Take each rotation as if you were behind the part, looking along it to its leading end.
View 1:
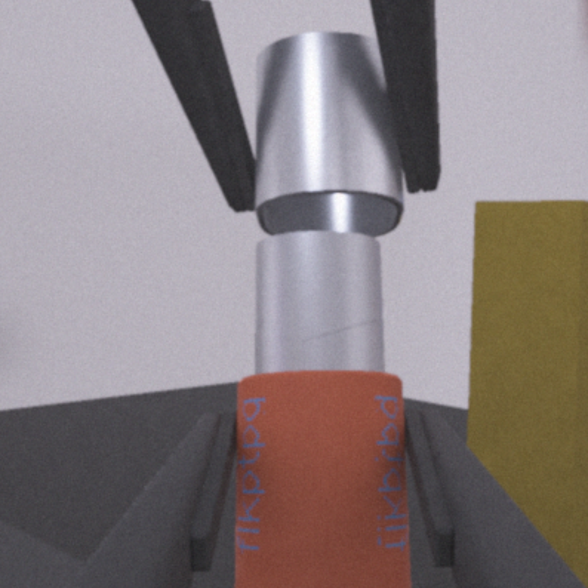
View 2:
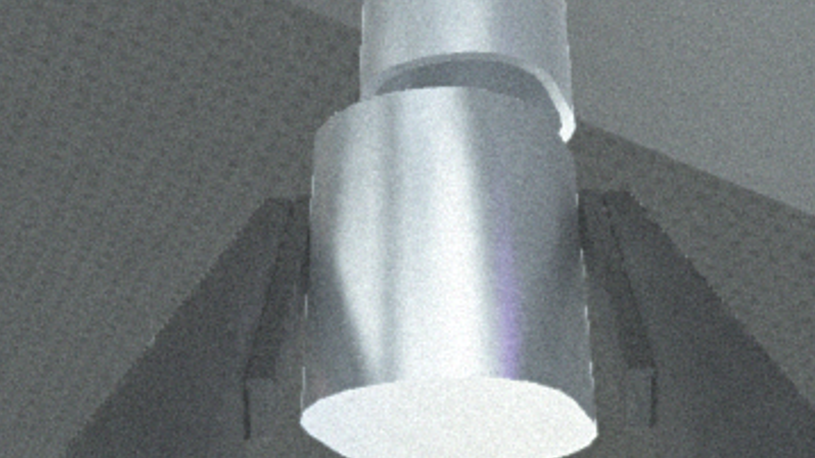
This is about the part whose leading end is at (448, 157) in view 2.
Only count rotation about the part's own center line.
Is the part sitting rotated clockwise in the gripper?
no

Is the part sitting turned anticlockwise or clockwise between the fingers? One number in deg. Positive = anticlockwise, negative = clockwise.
18
